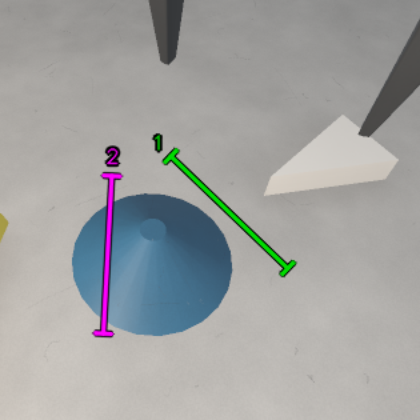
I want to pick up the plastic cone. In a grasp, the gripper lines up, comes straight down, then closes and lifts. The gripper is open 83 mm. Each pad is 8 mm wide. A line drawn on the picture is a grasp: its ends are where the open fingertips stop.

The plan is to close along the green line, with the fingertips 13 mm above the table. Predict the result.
The fingers miss it, and close on air.
